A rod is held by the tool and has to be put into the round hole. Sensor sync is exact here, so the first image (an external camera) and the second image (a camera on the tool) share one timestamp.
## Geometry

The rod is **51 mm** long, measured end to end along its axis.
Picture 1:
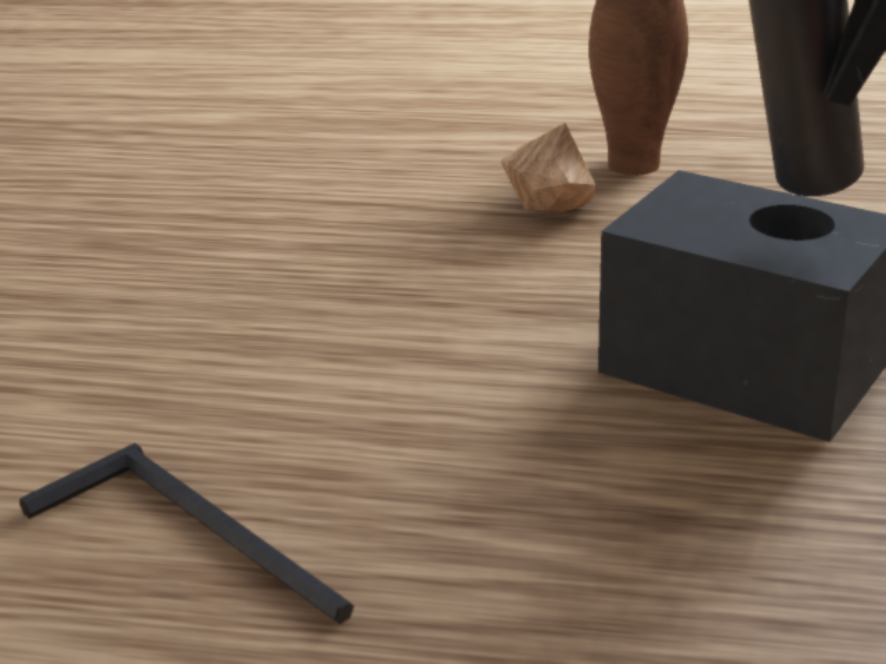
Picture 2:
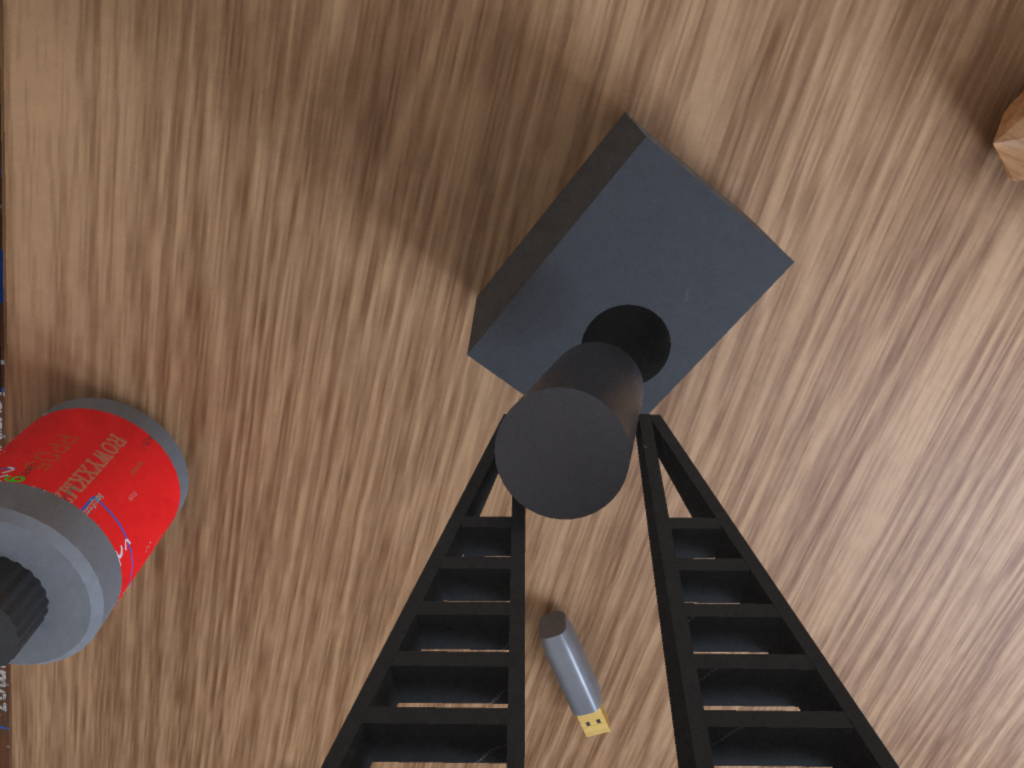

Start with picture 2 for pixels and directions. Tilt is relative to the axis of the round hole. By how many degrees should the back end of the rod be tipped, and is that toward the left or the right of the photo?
6°, toward the right.

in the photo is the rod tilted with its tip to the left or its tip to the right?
right

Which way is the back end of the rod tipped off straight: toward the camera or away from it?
The back end is tipped toward the camera.

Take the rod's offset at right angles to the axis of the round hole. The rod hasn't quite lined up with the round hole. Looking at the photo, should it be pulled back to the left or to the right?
It should be pulled back to the right.
